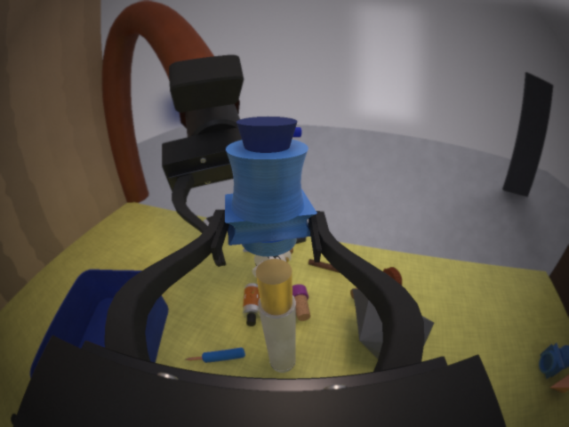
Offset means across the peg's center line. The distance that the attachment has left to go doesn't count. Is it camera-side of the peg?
Yes.

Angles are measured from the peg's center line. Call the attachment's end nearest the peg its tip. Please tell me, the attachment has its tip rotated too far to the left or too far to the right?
Too far to the left.

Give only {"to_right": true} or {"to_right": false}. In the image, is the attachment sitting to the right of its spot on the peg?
{"to_right": false}
